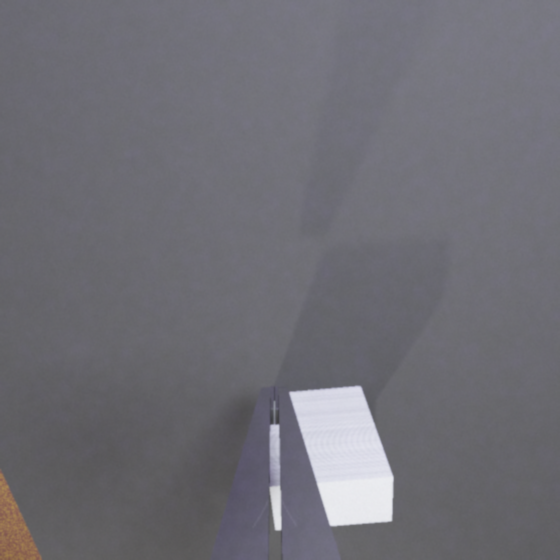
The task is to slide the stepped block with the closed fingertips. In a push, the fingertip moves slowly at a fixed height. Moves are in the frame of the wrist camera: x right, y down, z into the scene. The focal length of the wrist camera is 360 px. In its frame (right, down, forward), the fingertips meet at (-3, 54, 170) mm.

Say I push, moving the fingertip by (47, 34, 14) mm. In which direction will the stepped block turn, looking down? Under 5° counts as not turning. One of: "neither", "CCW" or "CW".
CW
